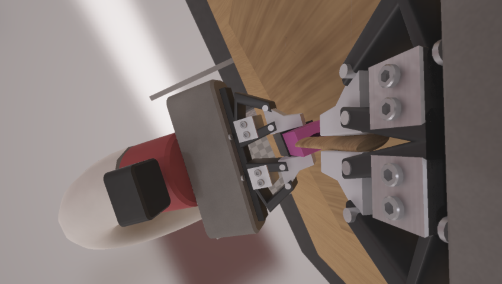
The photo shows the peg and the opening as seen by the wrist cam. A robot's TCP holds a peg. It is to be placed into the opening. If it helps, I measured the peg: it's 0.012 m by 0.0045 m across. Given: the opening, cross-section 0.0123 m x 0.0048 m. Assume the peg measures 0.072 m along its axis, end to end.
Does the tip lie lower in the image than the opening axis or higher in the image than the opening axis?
Lower
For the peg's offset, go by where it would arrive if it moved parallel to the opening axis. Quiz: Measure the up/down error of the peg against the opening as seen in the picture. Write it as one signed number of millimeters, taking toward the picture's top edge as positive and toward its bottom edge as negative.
-2.5 mm
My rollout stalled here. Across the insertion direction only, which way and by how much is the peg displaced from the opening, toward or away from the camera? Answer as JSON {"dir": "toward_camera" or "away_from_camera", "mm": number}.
{"dir": "toward_camera", "mm": 10.7}
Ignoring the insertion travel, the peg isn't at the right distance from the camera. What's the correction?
Move it farther from the camera.
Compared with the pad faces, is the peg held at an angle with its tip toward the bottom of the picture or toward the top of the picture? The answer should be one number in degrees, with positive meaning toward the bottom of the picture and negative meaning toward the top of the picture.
-1
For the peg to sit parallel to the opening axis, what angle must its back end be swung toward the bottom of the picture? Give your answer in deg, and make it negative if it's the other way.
-1
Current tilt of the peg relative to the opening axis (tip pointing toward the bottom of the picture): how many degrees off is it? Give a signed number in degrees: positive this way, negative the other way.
-1
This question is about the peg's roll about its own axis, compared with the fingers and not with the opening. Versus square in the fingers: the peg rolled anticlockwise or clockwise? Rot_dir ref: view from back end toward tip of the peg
Anticlockwise
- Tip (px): (304, 142)
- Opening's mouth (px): (316, 137)
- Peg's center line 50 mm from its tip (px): (341, 142)
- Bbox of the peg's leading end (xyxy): [295, 136, 313, 147]
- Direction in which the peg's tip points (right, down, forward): [-0.10, -0.01, 0.99]
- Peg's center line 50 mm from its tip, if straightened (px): (339, 140)
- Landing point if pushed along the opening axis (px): (300, 142)
